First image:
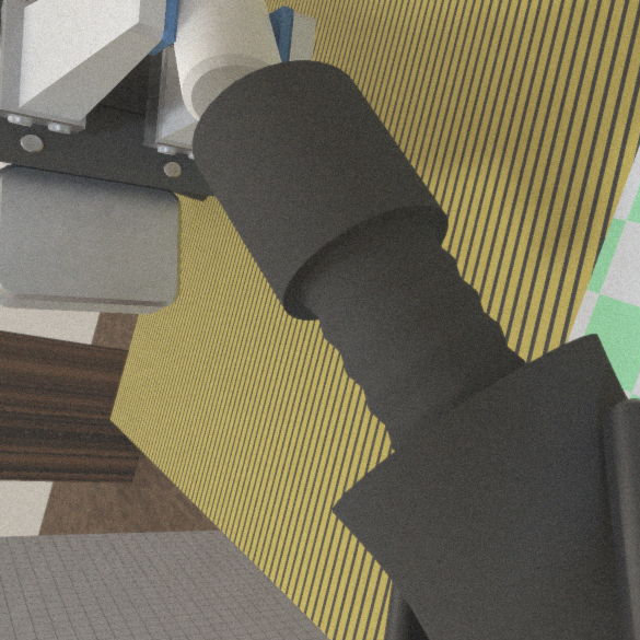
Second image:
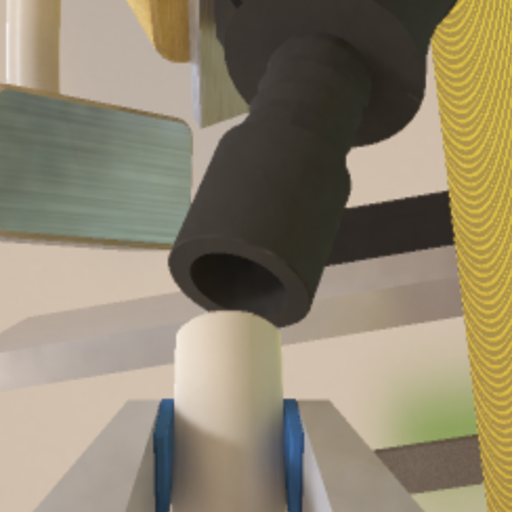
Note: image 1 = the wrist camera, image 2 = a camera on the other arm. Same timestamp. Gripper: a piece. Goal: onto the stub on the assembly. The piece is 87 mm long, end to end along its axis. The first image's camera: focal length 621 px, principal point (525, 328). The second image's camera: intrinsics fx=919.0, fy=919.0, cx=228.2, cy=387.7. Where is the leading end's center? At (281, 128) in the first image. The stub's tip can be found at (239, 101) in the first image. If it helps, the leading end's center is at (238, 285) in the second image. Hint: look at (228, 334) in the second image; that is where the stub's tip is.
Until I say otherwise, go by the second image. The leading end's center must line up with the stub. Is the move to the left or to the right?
left
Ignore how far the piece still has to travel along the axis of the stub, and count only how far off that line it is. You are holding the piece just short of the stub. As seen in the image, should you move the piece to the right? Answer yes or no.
No
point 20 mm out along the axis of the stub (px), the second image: (228, 219)
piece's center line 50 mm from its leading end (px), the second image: (326, 61)
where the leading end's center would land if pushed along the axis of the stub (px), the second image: (238, 359)
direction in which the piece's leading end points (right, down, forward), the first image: [-0.56, -0.81, 0.19]
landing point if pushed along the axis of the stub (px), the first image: (265, 65)
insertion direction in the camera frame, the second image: [0.00, 0.89, -0.46]
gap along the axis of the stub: 13 mm
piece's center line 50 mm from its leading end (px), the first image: (485, 443)
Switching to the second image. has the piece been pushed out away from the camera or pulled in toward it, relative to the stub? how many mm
pushed out away from the camera, 7 mm
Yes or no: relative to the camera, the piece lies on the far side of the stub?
Yes
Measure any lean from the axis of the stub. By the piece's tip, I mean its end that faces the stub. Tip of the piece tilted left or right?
Left
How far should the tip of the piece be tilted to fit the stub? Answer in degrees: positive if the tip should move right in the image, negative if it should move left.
+19°
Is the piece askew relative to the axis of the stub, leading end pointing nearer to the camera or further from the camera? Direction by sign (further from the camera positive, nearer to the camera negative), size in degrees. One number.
0
